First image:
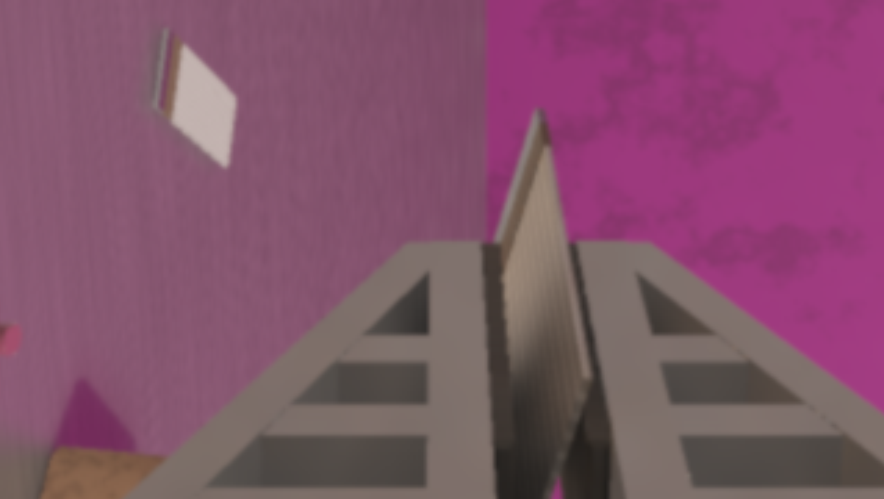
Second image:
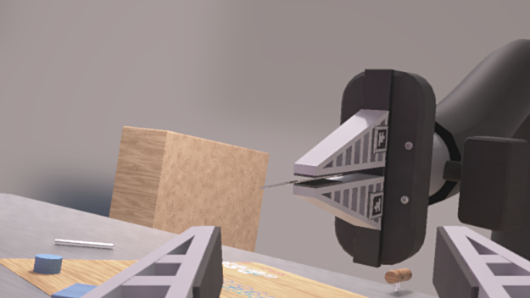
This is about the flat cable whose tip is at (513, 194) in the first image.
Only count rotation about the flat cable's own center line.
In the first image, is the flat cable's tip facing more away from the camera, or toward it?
Away
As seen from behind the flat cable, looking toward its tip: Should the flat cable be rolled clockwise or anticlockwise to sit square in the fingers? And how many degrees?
Anticlockwise, 16 degrees
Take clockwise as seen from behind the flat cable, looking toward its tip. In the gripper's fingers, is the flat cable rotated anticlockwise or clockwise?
Clockwise
